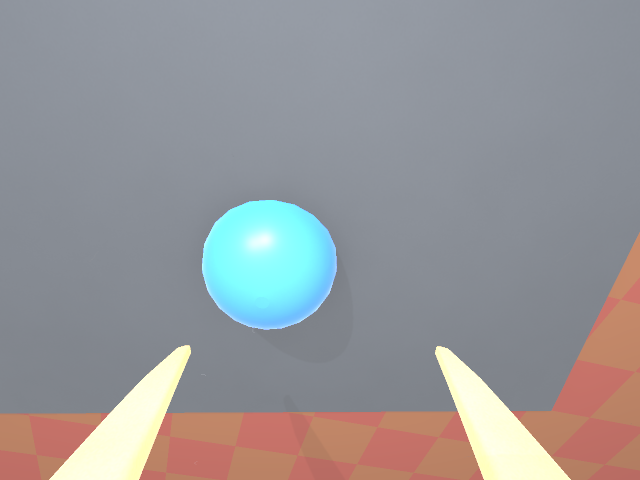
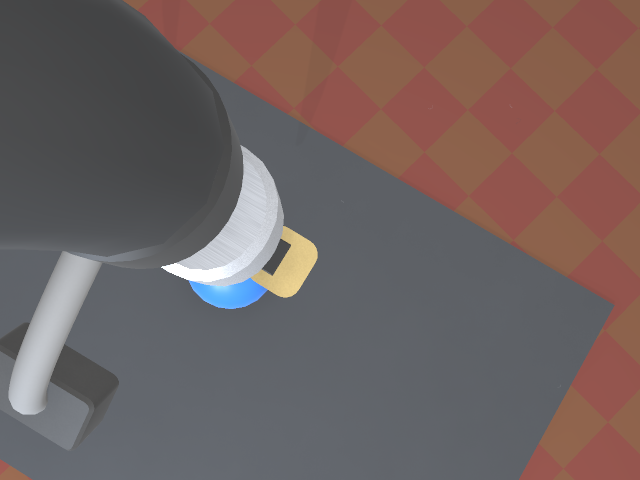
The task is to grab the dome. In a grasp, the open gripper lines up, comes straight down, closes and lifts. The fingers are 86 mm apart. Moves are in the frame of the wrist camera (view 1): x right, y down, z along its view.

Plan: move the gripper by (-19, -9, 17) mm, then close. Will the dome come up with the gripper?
No.

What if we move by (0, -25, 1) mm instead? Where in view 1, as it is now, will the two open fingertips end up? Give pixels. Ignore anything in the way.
(191, 276) and (435, 277)
